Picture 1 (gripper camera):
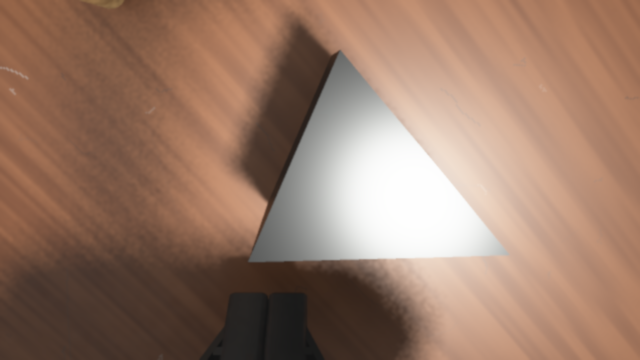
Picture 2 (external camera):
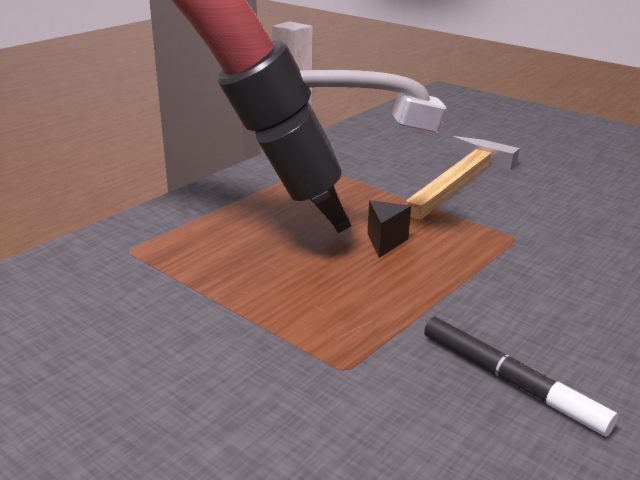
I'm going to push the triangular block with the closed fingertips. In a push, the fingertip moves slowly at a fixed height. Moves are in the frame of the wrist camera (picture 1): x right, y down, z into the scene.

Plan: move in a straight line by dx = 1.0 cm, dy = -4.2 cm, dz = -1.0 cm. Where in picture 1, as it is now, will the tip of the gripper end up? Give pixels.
[309, 126]

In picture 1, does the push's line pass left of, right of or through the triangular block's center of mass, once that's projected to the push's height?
Left of it

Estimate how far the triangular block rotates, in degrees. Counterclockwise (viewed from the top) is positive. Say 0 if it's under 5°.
-50

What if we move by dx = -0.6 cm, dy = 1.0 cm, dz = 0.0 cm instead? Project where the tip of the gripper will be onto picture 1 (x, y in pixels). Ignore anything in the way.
[243, 352]
